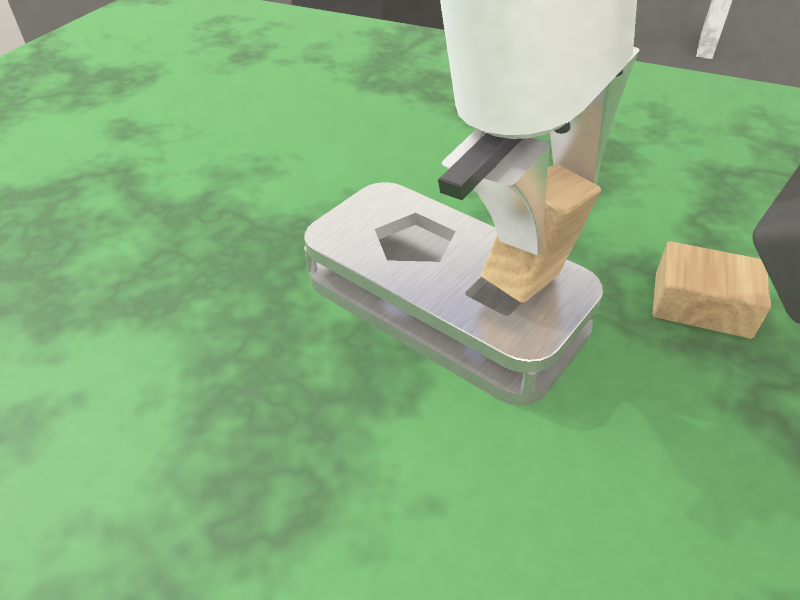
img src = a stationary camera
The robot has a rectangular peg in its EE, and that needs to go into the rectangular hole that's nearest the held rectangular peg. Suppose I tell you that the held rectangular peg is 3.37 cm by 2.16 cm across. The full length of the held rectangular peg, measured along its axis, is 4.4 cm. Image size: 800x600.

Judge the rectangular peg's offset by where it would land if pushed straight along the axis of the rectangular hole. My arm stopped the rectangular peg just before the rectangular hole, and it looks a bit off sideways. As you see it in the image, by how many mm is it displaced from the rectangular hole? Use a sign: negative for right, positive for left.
-5 mm

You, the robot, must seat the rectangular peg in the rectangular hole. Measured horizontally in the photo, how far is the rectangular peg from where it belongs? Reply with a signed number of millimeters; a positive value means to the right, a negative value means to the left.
+5 mm

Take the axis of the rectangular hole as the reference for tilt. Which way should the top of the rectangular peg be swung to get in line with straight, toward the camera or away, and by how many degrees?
Toward the camera, 7°

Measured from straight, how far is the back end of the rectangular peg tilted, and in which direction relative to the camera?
7°, away from the camera

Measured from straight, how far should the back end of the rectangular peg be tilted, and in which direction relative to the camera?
7°, toward the camera

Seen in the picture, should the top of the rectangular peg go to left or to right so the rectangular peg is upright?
left

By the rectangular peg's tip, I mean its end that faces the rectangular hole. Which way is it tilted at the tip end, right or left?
left
